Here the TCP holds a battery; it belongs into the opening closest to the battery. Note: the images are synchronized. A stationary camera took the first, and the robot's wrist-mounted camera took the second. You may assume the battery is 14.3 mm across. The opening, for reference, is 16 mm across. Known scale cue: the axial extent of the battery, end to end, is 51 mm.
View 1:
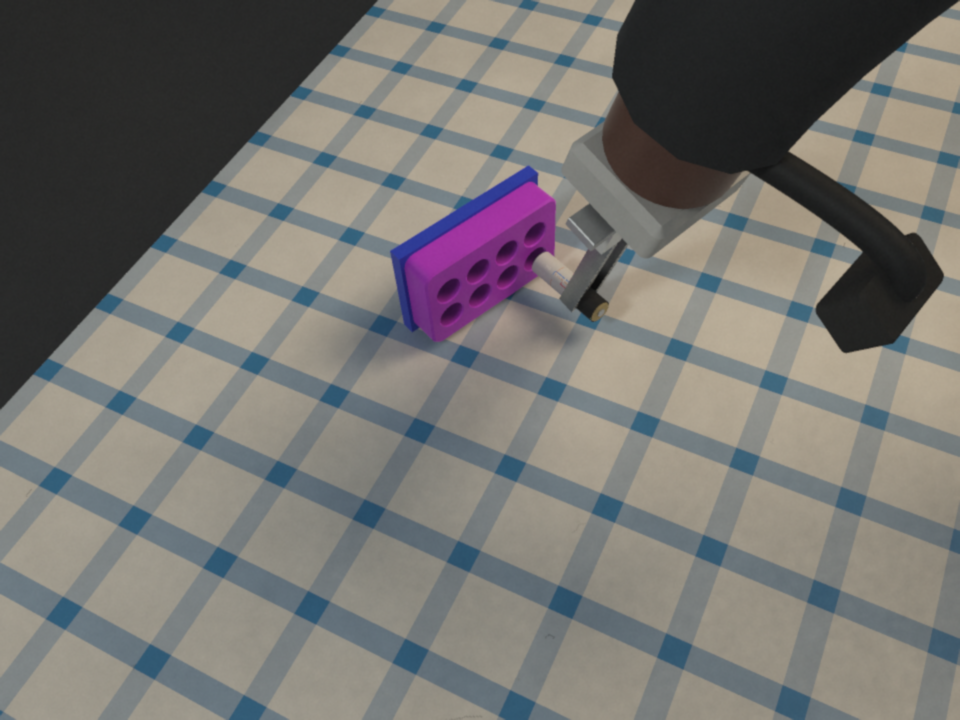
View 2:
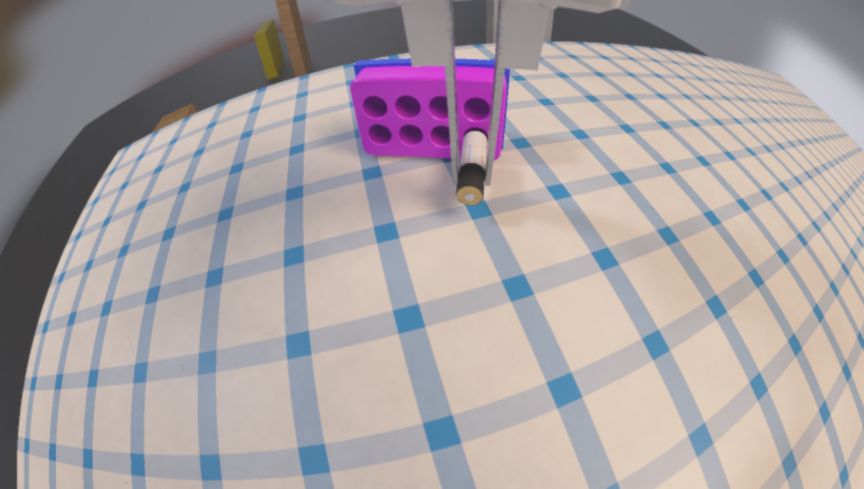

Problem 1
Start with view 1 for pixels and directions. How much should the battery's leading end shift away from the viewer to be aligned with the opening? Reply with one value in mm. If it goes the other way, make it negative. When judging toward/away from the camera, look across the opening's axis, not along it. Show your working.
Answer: View 1: tip at [540, 261], opening at [535, 259]
View 2: tip at [475, 140], opening at [475, 138]
Let g be the gap along the axis, d the offset away from view 1's camera, and s the offset downward in view 1
s ≈ -1.0 mm
In view 1 it looks 3.4 mm out along the axis: 0.87 g + 0.5 d = 3.4
In view 2 it looks -0.1 mm across the axis (right is positive): 0.55 d - 0.83 s = -0.1
Solving: g = 4.9 mm, d = -1.7 mm
Answer: 1.7

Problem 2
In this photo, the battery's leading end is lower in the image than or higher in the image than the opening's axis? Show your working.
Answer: Tip at [540, 261], opening at [535, 259]
Gap along the axis ≈ 4.9 mm
Pushed straight in, it lands at [535, 257]
Its miss has a component of 1.7 px toward the top of the picture
Scale that way ≈ 1.71 px/mm
Offset = 1.7 / 1.71 = 1.0 mm
Answer: higher

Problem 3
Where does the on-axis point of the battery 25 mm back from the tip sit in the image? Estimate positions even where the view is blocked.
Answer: [569, 286]

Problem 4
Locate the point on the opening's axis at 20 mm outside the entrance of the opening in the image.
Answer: [558, 278]

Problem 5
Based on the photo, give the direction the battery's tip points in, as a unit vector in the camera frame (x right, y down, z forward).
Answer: [-0.63, -0.61, 0.47]

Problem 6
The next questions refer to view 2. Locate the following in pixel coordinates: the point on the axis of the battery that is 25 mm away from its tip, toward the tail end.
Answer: [472, 165]

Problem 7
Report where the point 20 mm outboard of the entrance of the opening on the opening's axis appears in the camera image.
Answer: [473, 157]

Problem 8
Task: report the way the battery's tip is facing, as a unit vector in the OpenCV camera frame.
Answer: [0.15, -0.79, 0.60]

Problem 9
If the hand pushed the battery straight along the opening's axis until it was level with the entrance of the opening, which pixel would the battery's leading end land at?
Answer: [475, 136]
